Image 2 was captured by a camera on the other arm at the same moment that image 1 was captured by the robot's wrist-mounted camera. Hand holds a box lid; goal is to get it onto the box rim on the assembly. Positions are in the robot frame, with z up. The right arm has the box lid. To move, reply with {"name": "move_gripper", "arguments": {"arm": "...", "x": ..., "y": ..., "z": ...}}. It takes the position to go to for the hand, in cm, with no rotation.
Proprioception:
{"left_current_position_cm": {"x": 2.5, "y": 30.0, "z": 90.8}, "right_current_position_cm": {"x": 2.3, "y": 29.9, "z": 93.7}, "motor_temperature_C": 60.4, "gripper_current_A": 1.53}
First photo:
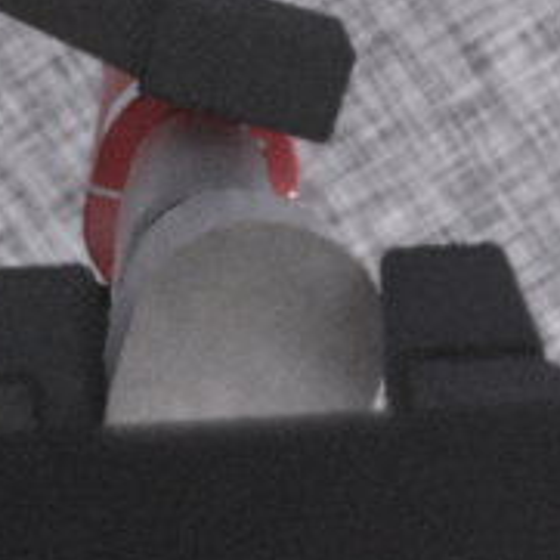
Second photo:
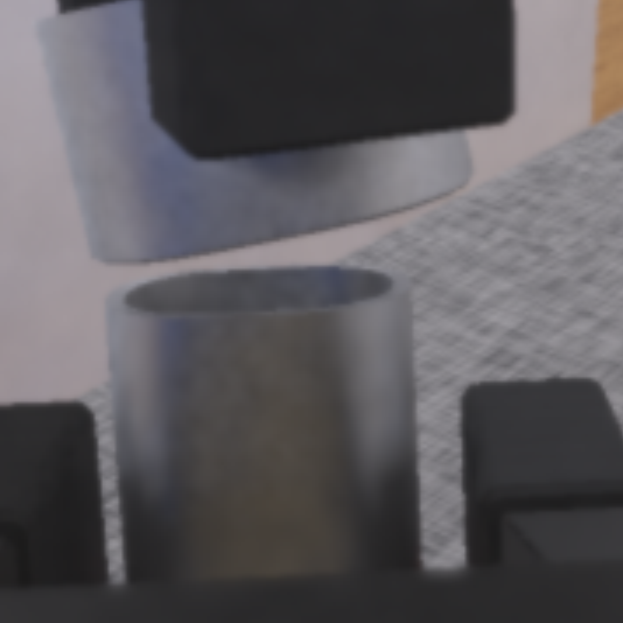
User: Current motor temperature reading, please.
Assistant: 60.4 C
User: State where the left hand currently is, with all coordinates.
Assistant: {"x": 2.5, "y": 30.0, "z": 90.8}
